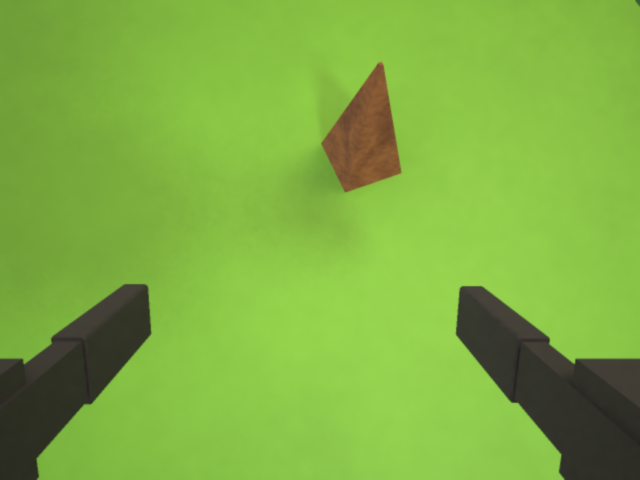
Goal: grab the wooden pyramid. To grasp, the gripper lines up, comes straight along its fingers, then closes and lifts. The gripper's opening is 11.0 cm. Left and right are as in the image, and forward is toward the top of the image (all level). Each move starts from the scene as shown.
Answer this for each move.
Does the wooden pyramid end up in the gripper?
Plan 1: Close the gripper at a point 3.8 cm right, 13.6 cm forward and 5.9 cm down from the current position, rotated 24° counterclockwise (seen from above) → Yes.
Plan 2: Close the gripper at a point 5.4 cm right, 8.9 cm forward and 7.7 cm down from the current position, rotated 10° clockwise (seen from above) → No.
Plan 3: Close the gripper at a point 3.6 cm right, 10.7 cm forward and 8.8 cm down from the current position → No.
